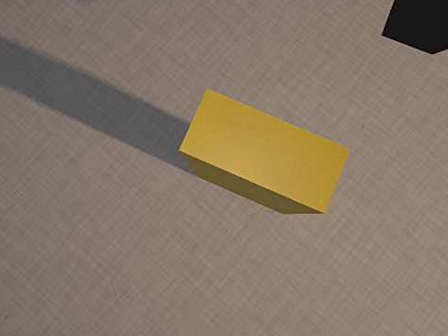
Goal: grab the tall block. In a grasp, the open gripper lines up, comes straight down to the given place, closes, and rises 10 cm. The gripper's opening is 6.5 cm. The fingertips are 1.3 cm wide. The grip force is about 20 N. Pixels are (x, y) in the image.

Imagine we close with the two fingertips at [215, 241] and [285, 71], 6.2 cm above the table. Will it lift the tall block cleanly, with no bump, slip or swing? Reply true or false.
true
